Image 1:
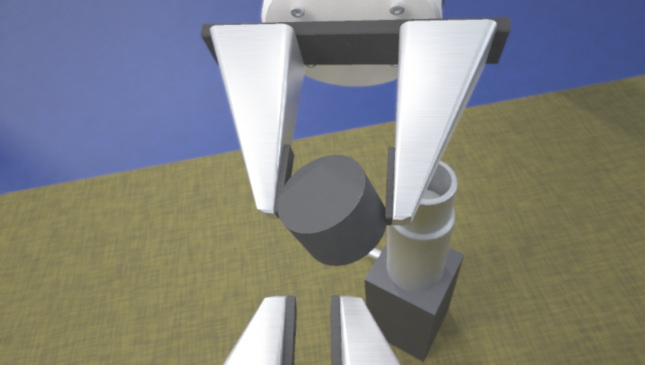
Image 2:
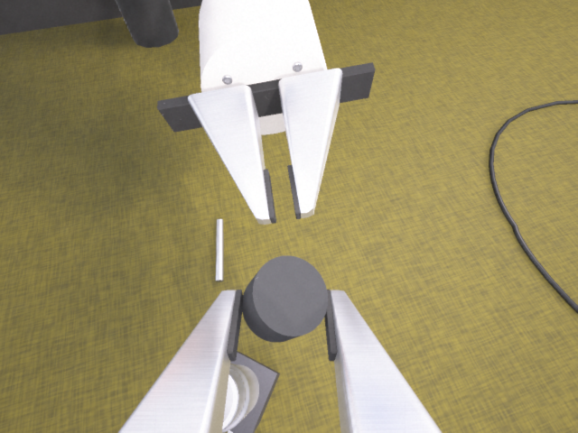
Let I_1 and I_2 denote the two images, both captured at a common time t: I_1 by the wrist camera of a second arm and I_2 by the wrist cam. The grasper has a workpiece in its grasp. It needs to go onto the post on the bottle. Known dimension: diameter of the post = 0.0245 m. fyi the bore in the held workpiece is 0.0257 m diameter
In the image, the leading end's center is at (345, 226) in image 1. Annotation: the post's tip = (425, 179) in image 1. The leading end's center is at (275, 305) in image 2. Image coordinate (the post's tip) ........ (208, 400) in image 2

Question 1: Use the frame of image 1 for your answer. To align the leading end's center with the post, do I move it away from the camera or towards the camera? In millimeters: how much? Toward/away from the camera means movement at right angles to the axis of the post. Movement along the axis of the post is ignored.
away, 34.0 mm

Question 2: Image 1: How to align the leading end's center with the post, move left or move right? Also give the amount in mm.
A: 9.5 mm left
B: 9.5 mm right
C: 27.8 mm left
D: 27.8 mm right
D

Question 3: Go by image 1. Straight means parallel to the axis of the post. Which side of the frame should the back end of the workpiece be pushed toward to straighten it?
Right

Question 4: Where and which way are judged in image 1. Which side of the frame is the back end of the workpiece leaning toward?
Left
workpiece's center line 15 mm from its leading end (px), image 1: (326, 200)
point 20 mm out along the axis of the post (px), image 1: (429, 143)
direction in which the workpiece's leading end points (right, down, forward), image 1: [0.43, 0.60, 0.68]
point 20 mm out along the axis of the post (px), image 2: (193, 405)
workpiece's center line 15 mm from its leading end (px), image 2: (287, 296)
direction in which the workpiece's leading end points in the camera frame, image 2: [-0.33, 0.47, 0.82]
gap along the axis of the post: 15.0 mm
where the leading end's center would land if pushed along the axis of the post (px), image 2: (277, 311)
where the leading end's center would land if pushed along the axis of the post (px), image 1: (348, 250)
